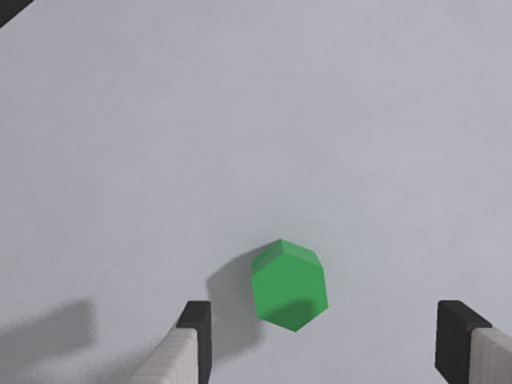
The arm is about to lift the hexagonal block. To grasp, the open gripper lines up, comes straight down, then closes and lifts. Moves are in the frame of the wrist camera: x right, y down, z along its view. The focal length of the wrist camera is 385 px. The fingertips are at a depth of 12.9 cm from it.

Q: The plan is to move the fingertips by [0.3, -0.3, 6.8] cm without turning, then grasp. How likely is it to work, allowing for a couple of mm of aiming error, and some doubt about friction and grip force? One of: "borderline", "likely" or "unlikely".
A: likely
